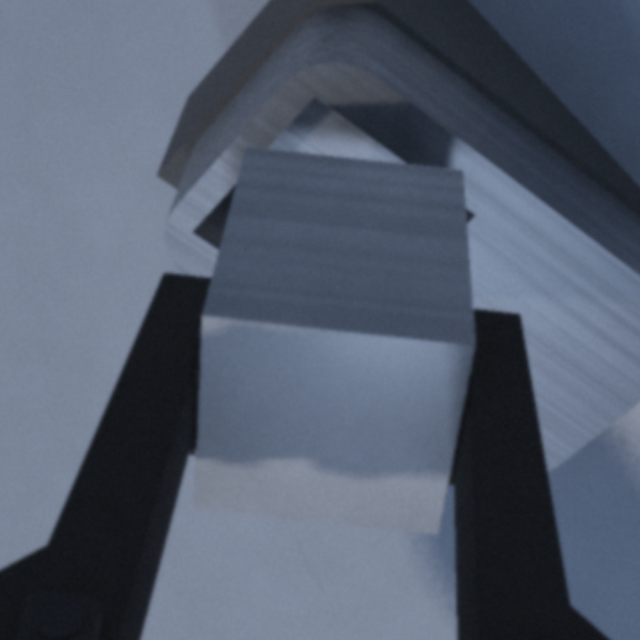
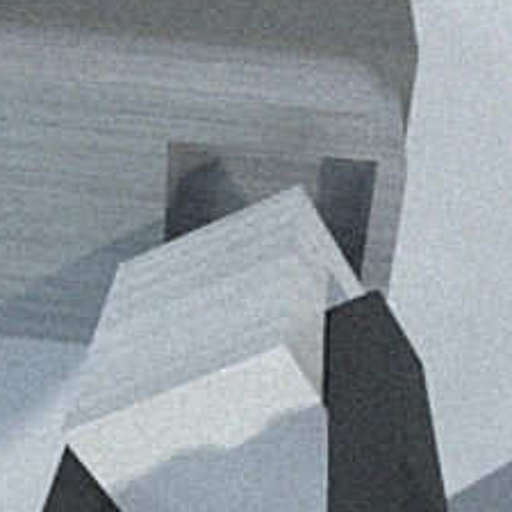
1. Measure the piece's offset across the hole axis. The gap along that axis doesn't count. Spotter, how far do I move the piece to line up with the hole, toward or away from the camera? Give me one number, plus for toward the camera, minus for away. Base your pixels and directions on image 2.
+5 mm
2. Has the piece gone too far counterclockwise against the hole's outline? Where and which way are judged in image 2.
Yes
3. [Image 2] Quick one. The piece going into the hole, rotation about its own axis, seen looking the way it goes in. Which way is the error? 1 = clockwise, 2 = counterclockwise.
2
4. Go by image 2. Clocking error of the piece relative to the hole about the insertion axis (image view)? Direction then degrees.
CCW 33 deg
